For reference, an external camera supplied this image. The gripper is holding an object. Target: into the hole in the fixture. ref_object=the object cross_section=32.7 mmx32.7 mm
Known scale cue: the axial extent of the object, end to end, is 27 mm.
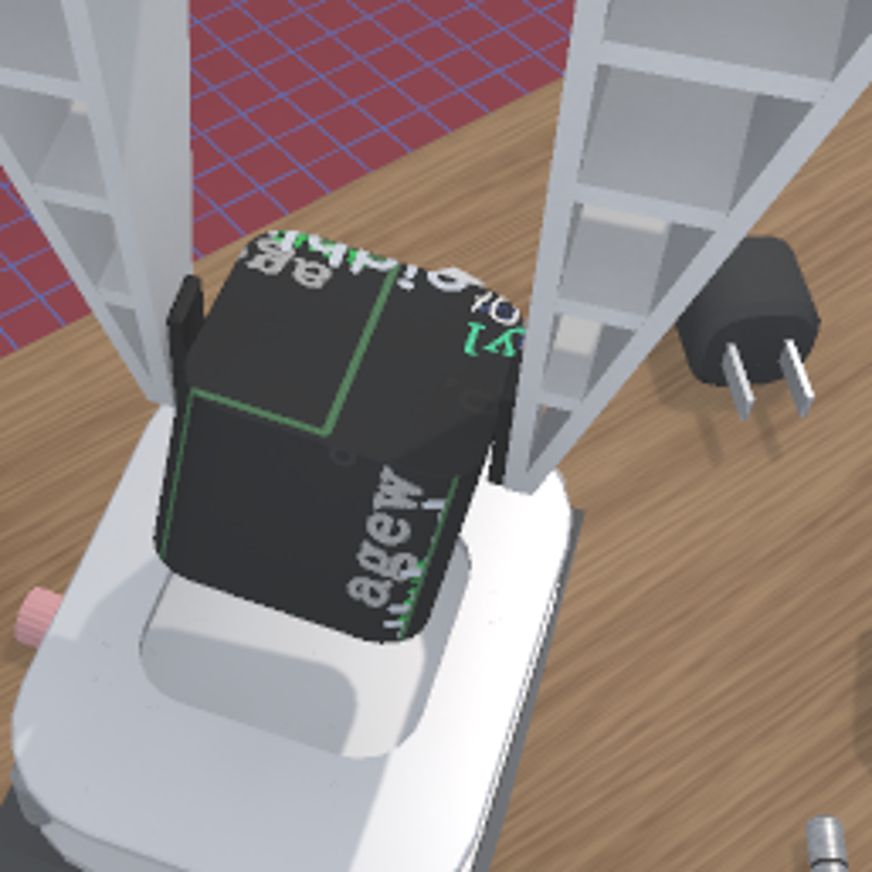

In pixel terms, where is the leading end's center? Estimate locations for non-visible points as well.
(314, 514)

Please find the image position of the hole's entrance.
(306, 604)

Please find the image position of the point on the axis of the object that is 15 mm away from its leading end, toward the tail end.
(338, 422)

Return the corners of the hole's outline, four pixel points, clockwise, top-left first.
(222, 452), (486, 529), (401, 776), (118, 682)

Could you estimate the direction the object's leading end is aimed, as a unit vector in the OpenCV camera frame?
[-0.12, 0.70, 0.71]

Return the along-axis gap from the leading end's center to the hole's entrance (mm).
21.4

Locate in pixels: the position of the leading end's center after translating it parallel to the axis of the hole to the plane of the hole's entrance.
(313, 603)

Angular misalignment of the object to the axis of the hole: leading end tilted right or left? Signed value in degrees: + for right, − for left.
-10

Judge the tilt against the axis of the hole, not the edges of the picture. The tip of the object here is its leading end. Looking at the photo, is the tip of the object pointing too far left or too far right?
It's pointing too far left.

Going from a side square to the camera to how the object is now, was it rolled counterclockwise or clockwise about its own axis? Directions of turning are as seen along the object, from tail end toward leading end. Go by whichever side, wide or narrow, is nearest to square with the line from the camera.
Clockwise

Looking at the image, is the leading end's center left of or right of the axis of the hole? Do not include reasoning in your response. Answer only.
Right

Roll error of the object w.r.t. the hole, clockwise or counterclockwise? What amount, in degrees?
2 deg counterclockwise

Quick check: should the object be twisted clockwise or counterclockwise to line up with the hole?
clockwise

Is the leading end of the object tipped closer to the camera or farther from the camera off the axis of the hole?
Closer

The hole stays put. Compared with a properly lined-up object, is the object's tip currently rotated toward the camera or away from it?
The tip is rotated 12° toward the camera.

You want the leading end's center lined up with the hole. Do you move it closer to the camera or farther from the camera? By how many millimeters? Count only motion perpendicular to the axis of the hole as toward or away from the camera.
0.1 mm closer
